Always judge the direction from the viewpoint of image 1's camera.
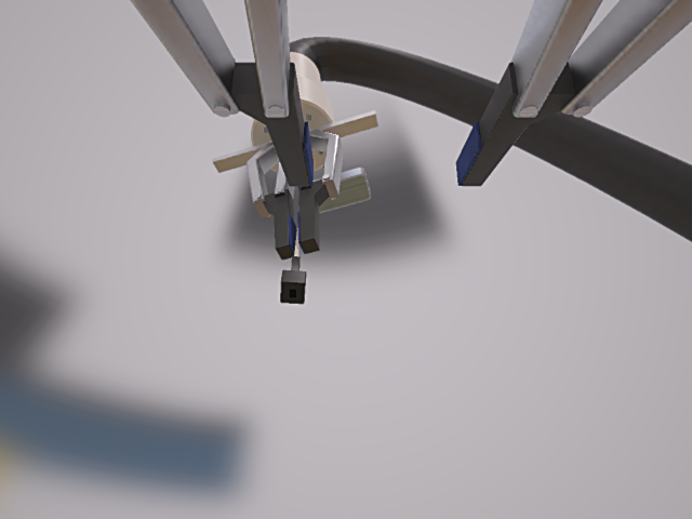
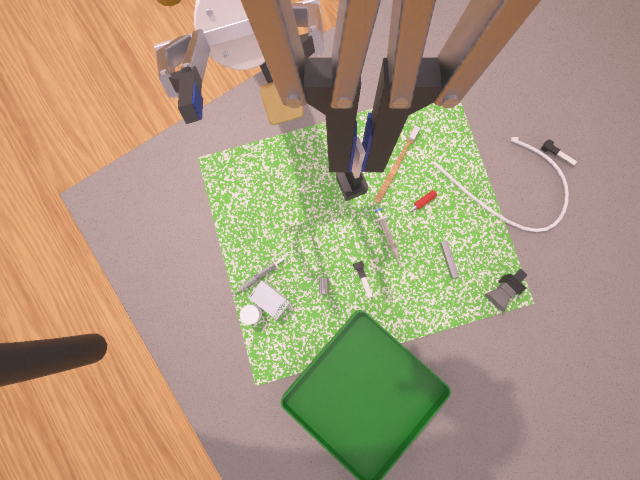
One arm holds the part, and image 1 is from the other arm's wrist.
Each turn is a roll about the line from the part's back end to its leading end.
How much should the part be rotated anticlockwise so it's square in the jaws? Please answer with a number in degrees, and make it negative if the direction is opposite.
22
